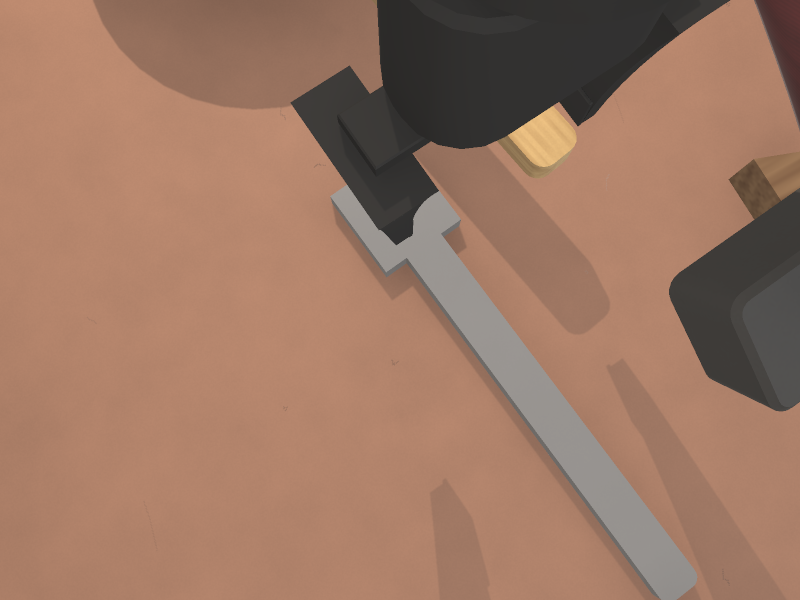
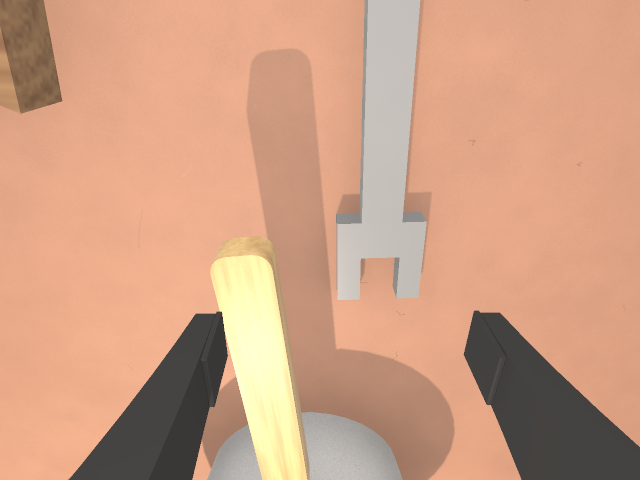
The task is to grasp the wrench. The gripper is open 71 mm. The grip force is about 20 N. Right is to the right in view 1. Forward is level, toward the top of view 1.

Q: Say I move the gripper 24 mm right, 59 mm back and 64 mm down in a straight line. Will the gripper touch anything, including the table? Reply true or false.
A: false
